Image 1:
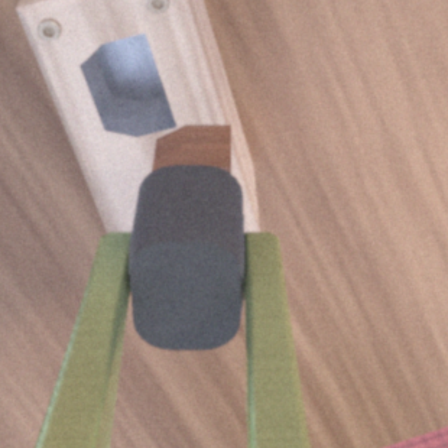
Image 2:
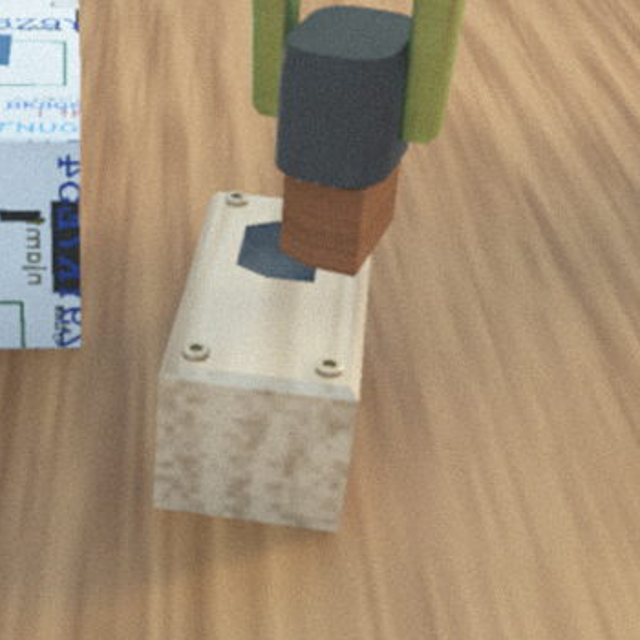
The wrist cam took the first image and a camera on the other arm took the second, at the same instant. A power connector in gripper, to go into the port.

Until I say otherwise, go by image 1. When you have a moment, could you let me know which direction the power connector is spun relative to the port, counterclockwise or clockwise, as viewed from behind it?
Clockwise

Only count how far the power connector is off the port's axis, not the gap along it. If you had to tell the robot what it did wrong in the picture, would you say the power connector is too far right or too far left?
I'd say it's too far right.

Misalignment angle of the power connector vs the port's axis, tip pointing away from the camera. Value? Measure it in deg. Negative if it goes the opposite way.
-1

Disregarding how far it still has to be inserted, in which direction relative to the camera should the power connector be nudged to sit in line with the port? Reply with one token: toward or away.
toward

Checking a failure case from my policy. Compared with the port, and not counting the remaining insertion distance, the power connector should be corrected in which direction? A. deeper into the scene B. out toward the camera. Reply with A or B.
B

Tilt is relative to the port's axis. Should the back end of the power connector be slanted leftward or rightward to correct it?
It should be slanted rightward.
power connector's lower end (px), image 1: (194, 172)
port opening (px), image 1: (126, 90)
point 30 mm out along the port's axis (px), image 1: (114, 168)
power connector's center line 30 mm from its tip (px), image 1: (188, 268)
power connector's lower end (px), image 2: (334, 239)
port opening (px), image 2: (279, 249)
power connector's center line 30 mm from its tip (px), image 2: (349, 76)
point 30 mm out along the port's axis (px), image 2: (294, 101)
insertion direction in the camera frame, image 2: [-0.03, 0.79, 0.61]
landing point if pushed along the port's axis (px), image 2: (326, 297)
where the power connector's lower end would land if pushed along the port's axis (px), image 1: (194, 142)

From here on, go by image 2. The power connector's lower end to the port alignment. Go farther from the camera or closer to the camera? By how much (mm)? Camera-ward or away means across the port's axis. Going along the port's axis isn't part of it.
farther, 16.2 mm

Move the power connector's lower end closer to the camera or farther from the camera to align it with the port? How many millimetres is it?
farther, 16.2 mm
